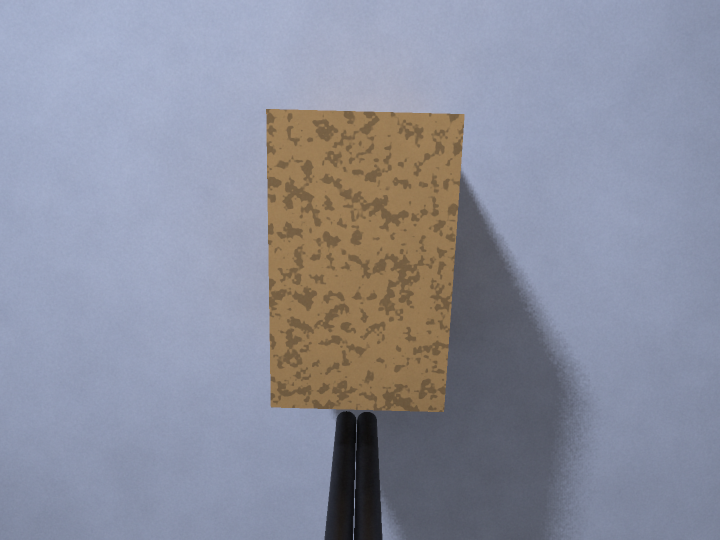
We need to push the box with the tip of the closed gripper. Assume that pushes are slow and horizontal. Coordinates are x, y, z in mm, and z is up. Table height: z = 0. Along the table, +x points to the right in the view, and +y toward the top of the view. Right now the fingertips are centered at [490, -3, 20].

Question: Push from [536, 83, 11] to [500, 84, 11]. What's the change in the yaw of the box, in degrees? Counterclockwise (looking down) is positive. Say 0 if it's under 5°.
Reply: 21
